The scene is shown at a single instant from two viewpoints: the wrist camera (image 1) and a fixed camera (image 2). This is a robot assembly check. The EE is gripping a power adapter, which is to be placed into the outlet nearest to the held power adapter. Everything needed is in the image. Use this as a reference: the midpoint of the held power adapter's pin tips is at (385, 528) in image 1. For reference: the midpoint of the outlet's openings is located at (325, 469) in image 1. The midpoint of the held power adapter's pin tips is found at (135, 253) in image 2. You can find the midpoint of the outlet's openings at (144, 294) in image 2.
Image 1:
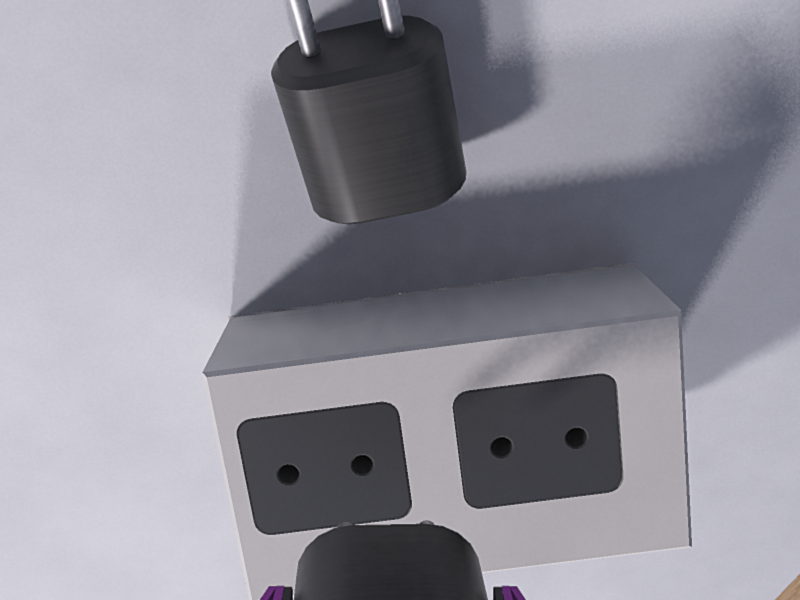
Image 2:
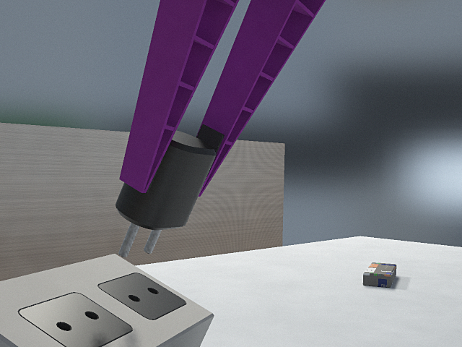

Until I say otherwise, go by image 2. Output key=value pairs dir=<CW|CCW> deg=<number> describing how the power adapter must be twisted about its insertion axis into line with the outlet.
dir=CCW deg=7.6
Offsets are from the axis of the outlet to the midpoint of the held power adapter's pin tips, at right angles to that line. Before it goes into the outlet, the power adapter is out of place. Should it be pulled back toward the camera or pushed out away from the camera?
Pushed out
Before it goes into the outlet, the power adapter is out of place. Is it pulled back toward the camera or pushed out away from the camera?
Pulled back
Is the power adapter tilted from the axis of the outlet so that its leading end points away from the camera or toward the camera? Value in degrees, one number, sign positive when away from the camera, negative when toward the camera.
1.3
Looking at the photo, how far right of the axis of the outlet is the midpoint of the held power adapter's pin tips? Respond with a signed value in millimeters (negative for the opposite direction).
-11.6
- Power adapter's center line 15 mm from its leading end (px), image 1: (387, 563)
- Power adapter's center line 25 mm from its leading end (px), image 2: (155, 205)
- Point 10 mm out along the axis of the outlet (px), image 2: (152, 276)
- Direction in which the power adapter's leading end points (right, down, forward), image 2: [-0.40, 0.90, 0.18]
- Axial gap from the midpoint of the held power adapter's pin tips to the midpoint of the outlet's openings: 21.2 mm
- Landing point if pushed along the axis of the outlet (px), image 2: (117, 293)
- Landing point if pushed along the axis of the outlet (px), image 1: (385, 485)
